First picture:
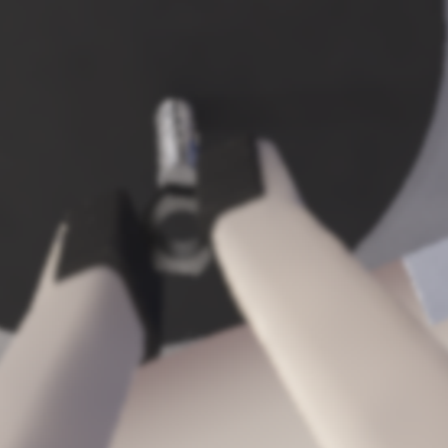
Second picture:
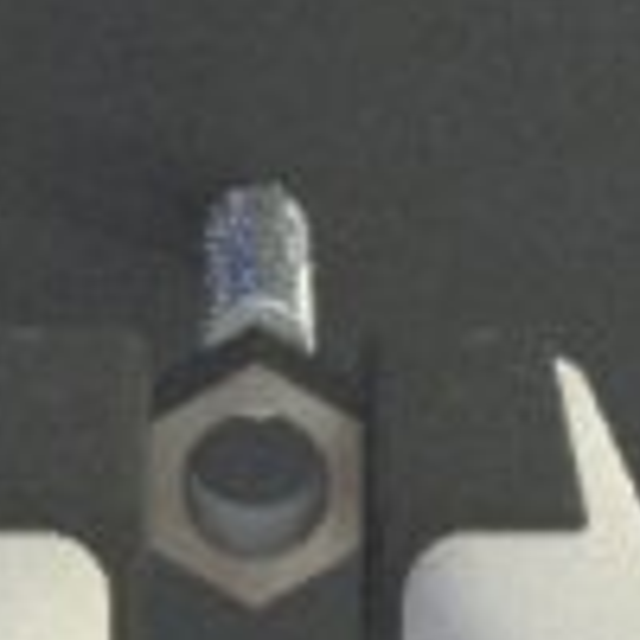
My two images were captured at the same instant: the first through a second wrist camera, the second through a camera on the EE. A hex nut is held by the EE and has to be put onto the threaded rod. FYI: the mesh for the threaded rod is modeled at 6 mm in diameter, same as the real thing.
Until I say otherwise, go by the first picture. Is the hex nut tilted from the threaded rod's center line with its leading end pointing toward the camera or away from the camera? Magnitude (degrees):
Away, 5 degrees
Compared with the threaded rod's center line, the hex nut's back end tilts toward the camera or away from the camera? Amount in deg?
Toward, 5 degrees
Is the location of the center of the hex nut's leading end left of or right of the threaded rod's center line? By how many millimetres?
Left, 0.1 mm
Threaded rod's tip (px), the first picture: [180, 182]
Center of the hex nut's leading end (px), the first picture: [182, 217]
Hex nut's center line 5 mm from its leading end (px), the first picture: [182, 234]
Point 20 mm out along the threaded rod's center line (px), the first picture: [186, 263]
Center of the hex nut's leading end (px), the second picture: [255, 436]
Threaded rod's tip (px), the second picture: [256, 358]
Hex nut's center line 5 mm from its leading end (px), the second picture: [256, 484]
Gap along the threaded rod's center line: 9.9 mm
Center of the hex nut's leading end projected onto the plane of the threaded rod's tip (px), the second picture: [255, 366]
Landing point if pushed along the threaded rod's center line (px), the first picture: [179, 180]
